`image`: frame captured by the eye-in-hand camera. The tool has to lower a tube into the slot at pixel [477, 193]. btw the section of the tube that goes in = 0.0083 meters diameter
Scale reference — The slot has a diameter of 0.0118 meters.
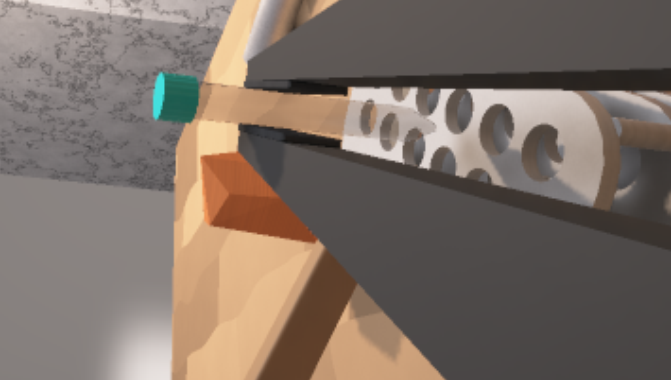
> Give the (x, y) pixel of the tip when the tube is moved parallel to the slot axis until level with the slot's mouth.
(466, 131)
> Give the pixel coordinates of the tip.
(433, 127)
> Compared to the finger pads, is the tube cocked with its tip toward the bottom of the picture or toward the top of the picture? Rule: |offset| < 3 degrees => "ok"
ok
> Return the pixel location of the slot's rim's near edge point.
(493, 196)
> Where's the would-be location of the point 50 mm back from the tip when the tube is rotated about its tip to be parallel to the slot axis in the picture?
(230, 102)
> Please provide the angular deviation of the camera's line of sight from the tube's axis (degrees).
54 degrees
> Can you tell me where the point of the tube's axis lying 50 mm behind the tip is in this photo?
(236, 104)
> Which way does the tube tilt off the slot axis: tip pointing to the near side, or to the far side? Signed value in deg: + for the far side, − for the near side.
5
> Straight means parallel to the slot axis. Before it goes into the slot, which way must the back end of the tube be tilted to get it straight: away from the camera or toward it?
The back end must be tilted 5° away from the camera.
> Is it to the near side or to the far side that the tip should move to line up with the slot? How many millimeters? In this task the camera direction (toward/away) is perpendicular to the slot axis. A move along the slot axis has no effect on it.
Near side, 6.4 mm
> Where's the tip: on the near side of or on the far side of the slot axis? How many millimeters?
Far side, 6.4 mm
